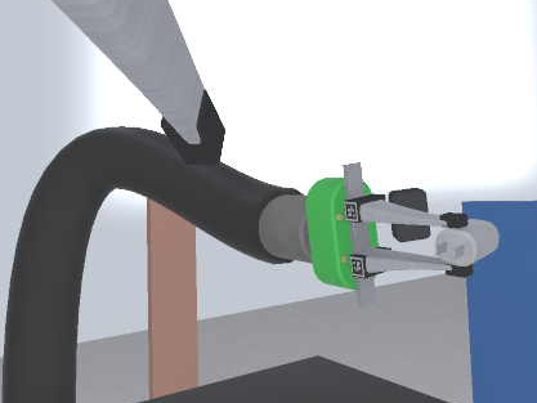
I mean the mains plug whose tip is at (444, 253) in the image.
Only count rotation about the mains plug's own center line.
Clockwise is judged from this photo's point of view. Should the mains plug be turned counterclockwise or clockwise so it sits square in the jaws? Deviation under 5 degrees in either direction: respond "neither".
Counterclockwise

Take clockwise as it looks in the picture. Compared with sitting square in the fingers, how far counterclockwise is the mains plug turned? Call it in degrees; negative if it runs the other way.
-9
